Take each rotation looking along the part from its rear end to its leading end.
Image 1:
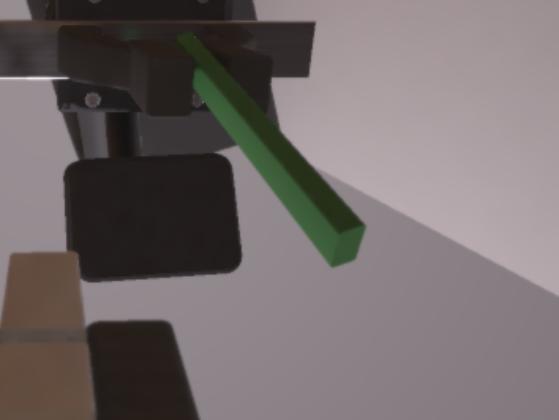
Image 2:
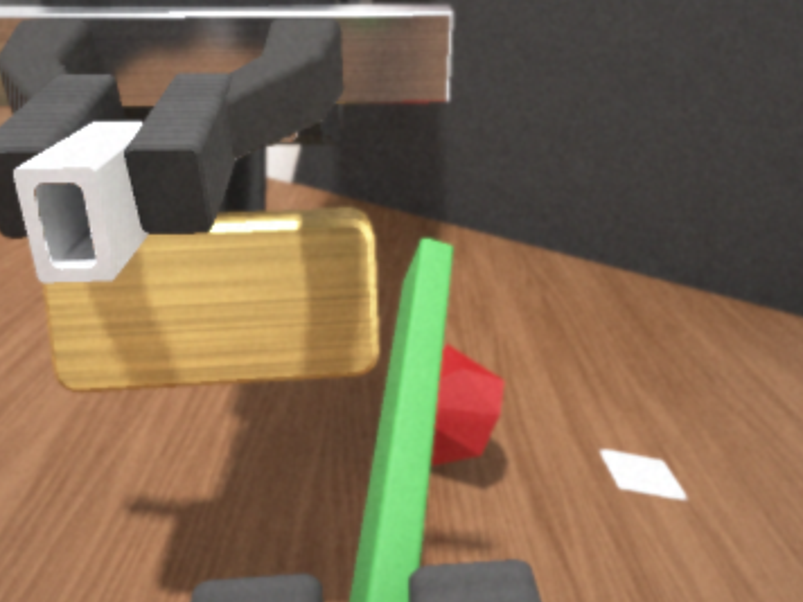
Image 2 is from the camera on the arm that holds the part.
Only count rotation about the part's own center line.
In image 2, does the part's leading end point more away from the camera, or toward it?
away

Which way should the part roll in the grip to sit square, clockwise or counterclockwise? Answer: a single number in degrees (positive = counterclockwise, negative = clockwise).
14
